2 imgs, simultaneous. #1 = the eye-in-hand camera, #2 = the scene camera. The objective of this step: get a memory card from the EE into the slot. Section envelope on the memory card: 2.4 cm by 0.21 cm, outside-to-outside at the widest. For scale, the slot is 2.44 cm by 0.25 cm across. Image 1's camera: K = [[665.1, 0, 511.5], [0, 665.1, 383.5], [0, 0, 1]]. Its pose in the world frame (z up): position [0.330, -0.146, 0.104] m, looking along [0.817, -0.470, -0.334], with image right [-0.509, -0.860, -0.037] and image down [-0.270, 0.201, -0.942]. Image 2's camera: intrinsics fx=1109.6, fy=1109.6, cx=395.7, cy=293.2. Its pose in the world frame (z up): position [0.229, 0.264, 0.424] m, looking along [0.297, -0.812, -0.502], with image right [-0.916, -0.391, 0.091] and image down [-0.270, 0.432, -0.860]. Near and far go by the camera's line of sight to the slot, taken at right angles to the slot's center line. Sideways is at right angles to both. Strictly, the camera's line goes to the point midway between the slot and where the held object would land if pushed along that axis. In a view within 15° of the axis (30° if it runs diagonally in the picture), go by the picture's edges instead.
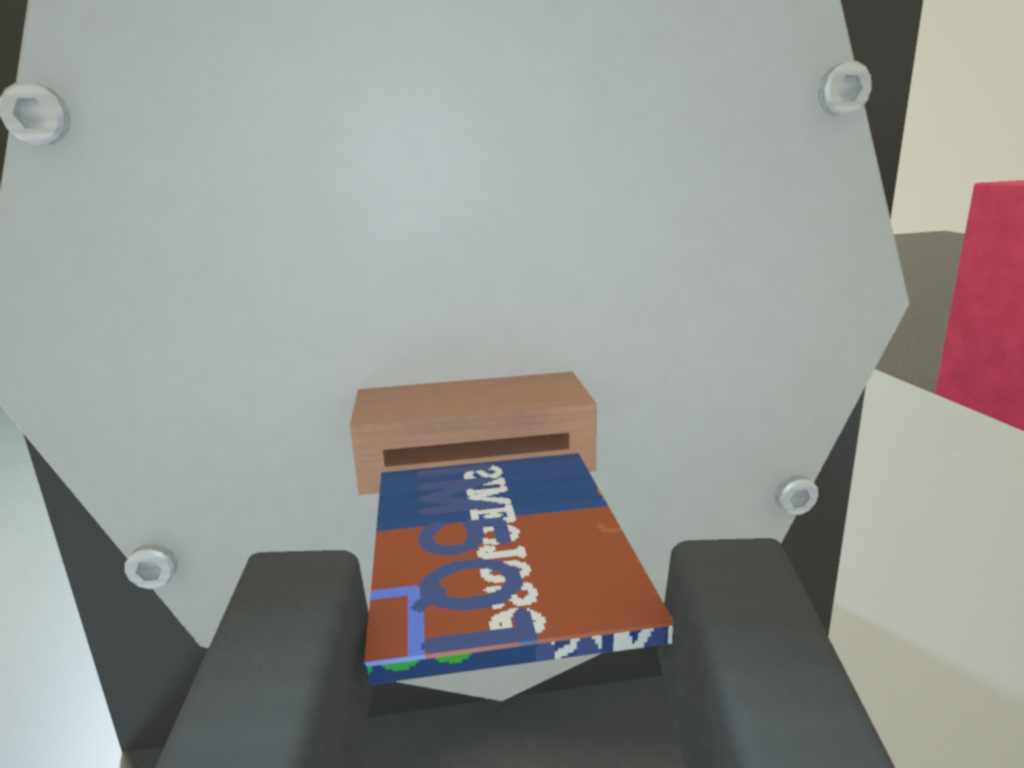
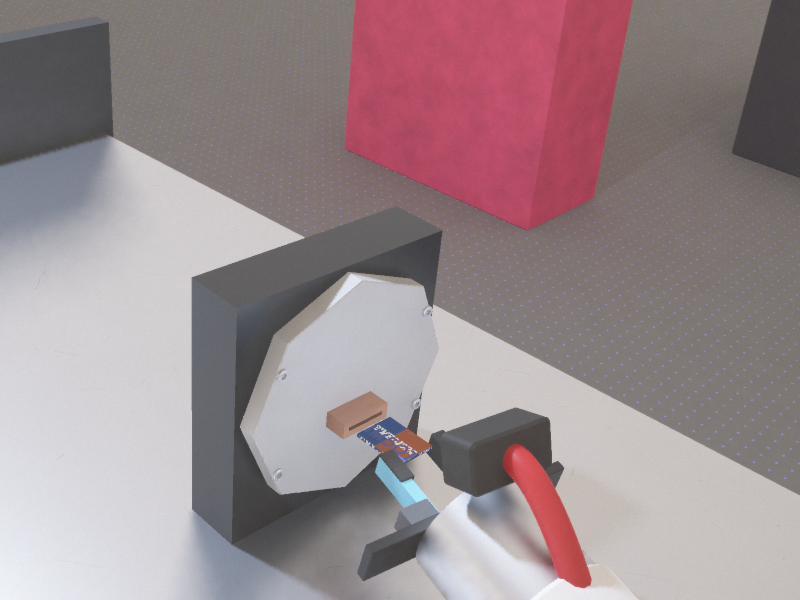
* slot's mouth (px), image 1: (478, 449)
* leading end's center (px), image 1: (481, 469)
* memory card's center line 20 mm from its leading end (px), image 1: (503, 564)
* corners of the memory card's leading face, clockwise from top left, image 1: (381, 471), (578, 452), (578, 467), (382, 487)
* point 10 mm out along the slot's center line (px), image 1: (486, 485)
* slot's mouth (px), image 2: (365, 420)
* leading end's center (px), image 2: (373, 426)
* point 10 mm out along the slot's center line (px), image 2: (378, 430)
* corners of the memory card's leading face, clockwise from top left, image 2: (357, 433), (389, 416), (389, 419), (356, 436)
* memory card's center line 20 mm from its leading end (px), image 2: (399, 444)
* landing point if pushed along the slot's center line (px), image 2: (365, 420)
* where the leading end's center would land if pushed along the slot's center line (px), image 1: (477, 448)
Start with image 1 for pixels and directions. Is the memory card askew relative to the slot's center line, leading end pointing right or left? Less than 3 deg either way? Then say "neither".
neither
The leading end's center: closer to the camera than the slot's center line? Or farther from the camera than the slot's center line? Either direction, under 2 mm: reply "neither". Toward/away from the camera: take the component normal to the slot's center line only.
neither
